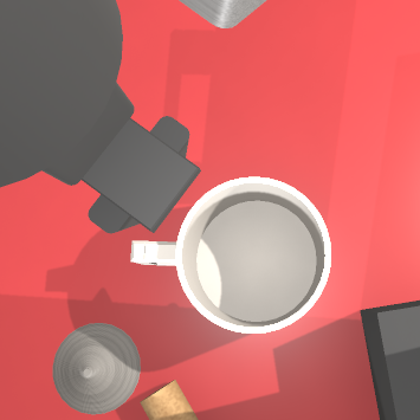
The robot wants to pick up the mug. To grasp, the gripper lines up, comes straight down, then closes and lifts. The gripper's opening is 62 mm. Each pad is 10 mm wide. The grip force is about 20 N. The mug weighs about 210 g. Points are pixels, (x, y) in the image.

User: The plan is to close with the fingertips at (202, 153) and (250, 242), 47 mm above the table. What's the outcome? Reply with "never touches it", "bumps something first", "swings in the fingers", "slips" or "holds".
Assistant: holds
